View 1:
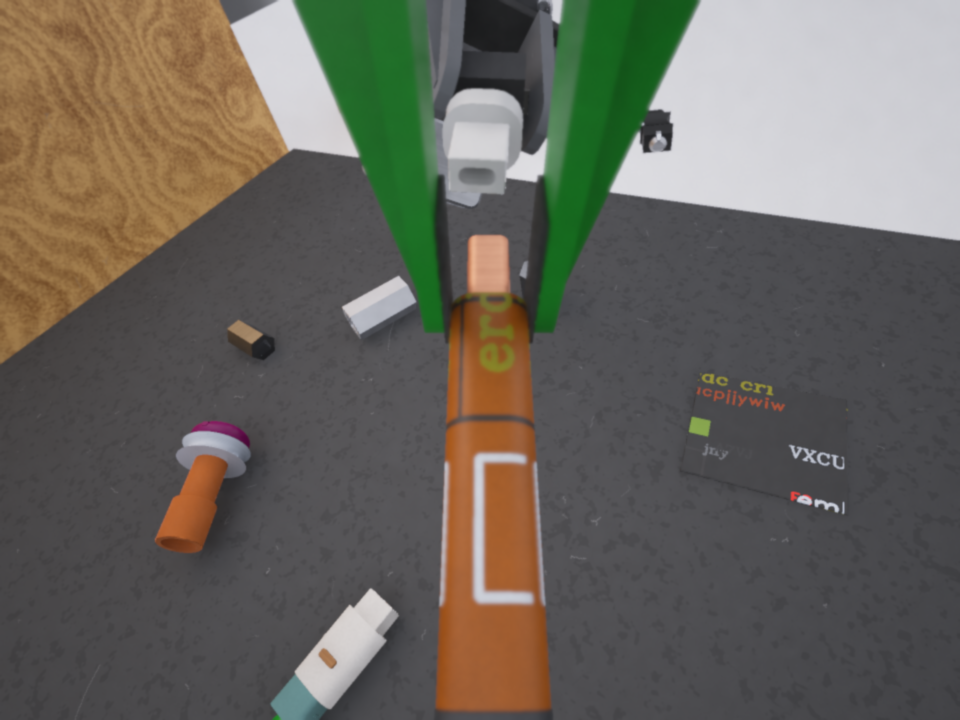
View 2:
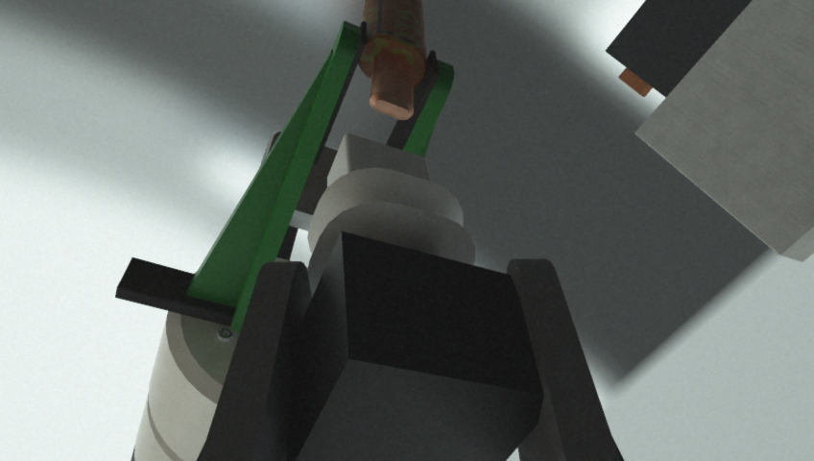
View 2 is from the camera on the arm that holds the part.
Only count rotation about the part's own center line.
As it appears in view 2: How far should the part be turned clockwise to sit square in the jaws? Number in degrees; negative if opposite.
-23.8

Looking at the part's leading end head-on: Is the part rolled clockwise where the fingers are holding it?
no

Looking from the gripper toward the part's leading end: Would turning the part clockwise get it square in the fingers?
no

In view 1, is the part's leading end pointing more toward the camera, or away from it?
toward

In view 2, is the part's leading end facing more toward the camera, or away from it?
away
